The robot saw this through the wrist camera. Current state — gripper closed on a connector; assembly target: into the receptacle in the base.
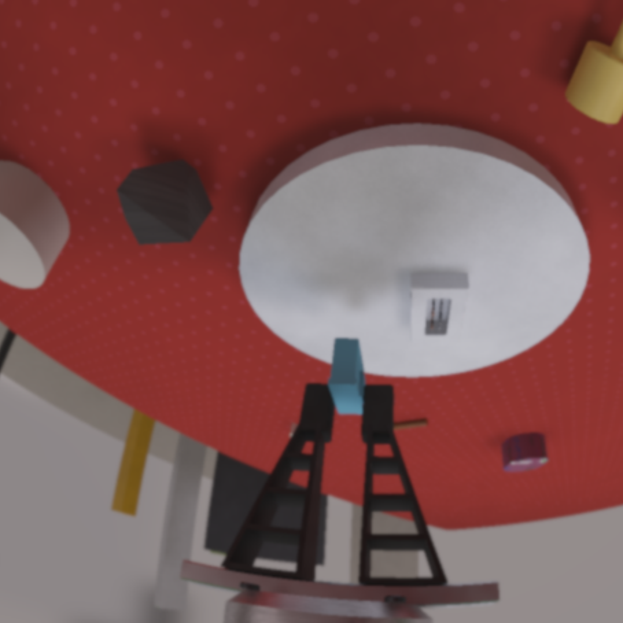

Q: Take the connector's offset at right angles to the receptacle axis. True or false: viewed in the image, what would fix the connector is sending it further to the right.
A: True

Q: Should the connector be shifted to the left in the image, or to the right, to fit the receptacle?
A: It should be shifted to the right.

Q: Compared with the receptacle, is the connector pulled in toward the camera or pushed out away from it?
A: Pushed out

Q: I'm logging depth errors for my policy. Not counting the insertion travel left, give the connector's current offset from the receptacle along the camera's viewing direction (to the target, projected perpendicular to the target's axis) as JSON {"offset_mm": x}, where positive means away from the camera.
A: {"offset_mm": 1.9}
